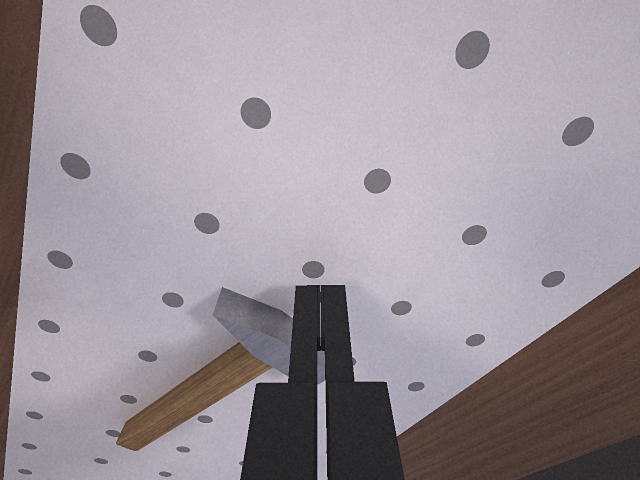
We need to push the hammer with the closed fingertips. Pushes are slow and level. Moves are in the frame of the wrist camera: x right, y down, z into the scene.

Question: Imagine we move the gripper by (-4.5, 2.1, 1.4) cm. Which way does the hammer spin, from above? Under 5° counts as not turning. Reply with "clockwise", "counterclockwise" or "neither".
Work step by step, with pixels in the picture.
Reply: The push goes from (320, 292) to (237, 326).
In the picture, it goes mostly left.
The center of mass is at (271, 350).
The push's line passes above the center of mass.
Pushing left, above the center of mass, turns it counterclockwise.
Answer: counterclockwise

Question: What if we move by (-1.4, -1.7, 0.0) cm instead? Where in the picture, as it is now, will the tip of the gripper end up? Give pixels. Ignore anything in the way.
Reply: (293, 257)

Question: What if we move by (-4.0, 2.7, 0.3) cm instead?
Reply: (241, 343)

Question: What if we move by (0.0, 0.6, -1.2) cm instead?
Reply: (320, 308)

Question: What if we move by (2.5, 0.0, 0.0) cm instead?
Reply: (370, 292)

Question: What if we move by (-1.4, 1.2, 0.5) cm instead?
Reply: (294, 313)

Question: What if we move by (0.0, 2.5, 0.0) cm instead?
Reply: (320, 341)
